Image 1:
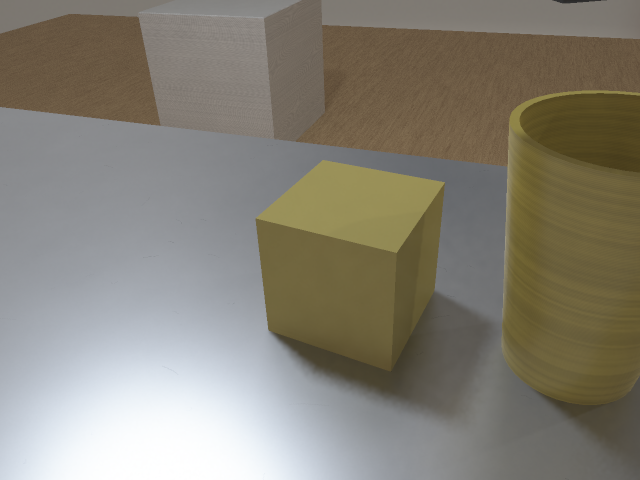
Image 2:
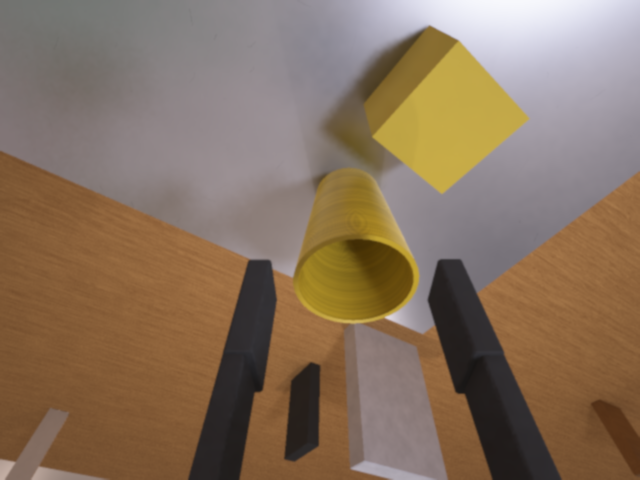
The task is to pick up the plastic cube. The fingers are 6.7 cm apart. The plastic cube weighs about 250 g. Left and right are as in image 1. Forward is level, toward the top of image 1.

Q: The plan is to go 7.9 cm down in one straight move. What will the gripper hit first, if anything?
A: Nothing
